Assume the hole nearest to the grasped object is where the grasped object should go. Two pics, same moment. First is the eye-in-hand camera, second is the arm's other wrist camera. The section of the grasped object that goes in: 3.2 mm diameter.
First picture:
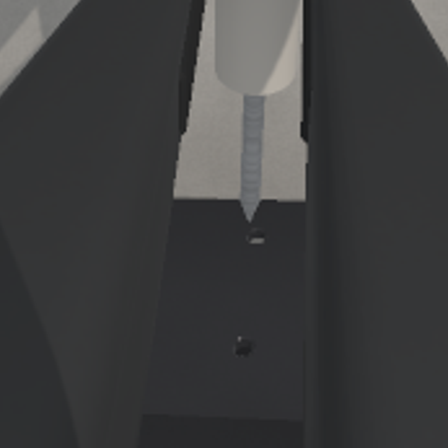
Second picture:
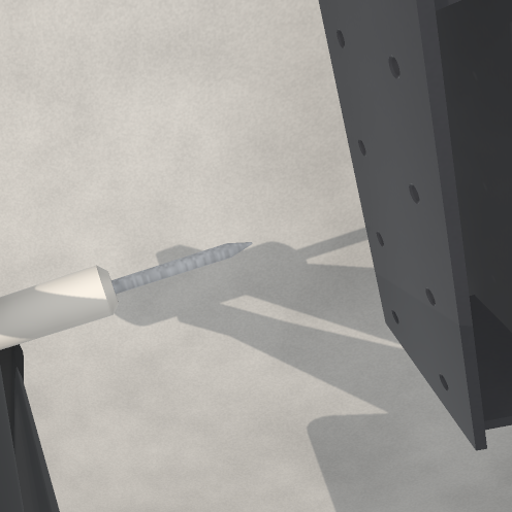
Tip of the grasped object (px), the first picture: [249, 220]
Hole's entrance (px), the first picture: [243, 346]
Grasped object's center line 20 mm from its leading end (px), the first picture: [252, 127]
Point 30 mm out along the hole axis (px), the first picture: [233, 208]
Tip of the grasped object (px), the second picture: [251, 243]
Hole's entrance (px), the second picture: [414, 193]
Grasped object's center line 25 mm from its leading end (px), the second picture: [135, 280]
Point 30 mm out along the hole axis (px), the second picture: [254, 246]
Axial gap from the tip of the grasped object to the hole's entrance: 30.5 mm
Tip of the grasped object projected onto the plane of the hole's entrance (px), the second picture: [419, 187]
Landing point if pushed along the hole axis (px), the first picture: [258, 361]

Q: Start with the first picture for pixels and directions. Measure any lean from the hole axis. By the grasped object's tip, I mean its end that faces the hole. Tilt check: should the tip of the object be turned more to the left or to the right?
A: right

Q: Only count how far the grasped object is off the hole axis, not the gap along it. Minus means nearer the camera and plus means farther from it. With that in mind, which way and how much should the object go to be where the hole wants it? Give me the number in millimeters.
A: +3.4 mm

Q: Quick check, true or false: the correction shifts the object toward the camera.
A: False

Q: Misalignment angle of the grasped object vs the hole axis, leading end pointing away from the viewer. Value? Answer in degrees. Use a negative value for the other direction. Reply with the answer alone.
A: 8

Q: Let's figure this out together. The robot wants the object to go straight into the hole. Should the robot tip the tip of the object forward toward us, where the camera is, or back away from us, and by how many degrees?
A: Forward toward us, 8 degrees.

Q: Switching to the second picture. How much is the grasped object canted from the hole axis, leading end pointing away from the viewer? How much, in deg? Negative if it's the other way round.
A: 9
